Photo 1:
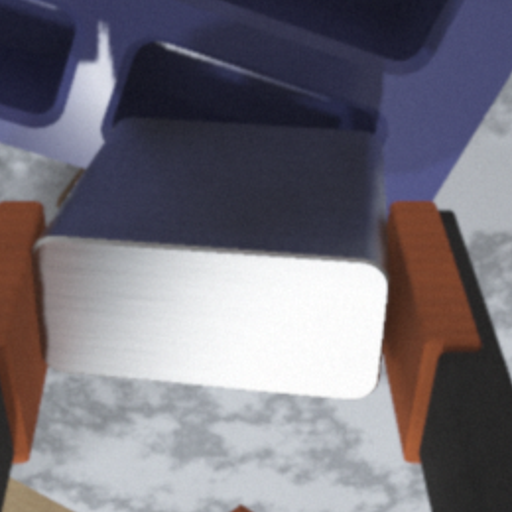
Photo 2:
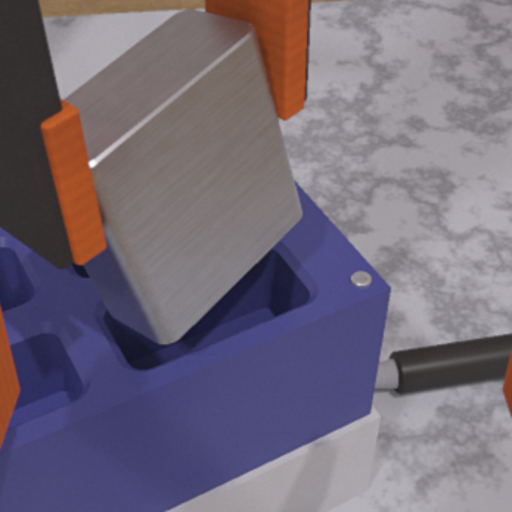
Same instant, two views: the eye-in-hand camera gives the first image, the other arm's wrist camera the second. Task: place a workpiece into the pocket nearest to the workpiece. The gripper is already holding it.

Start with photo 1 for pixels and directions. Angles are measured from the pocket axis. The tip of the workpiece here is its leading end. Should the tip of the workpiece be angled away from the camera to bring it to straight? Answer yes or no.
no
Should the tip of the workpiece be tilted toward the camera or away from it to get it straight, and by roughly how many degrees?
Toward the camera, 11°
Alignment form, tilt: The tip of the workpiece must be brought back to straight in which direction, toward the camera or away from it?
The tip must be brought back 11° toward the camera.
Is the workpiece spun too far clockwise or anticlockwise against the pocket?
anticlockwise
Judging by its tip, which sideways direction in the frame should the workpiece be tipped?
Left
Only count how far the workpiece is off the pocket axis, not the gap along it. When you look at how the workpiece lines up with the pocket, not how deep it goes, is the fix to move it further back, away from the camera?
No
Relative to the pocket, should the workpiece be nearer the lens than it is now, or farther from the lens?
Nearer
